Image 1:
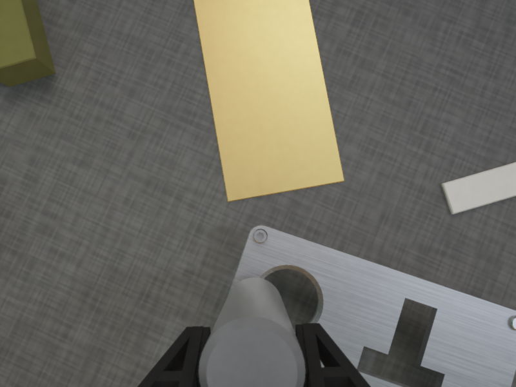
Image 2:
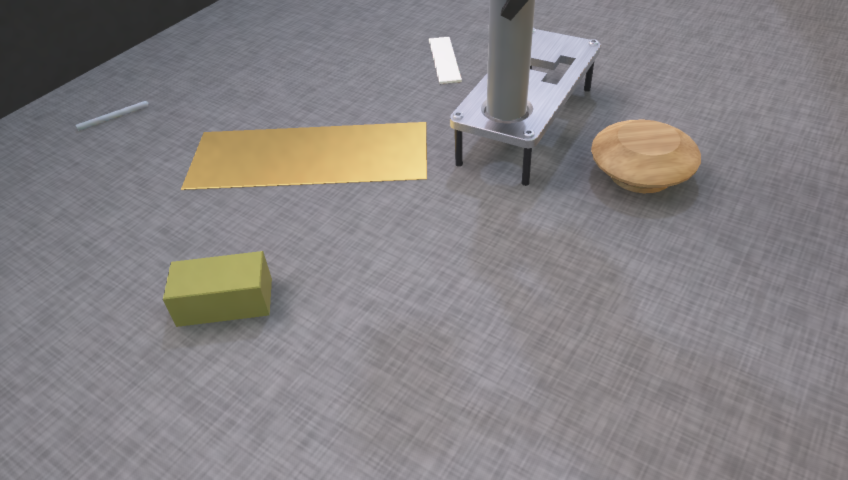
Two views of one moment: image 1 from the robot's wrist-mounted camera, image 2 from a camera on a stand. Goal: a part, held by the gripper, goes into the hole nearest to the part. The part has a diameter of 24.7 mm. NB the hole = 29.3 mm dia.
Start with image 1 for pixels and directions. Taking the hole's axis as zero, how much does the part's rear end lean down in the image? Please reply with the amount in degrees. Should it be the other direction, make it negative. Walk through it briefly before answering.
Tip at (254, 305)
50 mm back along its center line: (253, 328)
If it were straight, that would be at (250, 326)
The difference has a component of 1.3 px down in the image
At about 3.05 px/mm, that's 1.3 / 3.05 = 0.4 mm
Its rear end leans asin(0.4 / 50) = 0° that way
So: 0
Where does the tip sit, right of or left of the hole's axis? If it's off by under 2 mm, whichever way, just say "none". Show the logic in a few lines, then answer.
Tip at (254, 305), hole at (287, 301)
Gap along the axis ≈ 7.3 mm
Pushed straight in, it lands at (254, 302)
Its miss has a component of 32.3 px left
Scale that way ≈ 2.18 px/mm
Offset = 32.3 / 2.18 = 14.8 mm
So: Left
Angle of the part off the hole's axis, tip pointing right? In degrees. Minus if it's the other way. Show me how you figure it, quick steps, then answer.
Tip at (254, 305)
50 mm back along its center line: (253, 328)
If it were straight, that would be at (250, 326)
The difference has a component of 3.3 px right
At about 2.98 px/mm, that's 3.3 / 2.98 = 1.1 mm
Its rear end leans asin(1.1 / 50) = 1° that way, so its tip points left
So: -1
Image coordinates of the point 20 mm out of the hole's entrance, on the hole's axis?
(289, 308)
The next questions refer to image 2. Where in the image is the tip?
(506, 111)
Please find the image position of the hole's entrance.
(507, 108)
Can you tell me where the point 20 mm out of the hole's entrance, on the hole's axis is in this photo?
(508, 80)
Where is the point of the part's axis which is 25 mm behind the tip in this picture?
(508, 75)
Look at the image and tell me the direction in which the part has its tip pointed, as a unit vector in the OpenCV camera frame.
[0.04, 0.73, 0.68]
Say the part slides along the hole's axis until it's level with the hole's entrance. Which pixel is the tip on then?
(506, 121)
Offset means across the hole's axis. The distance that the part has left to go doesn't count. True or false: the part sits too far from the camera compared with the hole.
False
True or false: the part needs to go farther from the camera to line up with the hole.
True
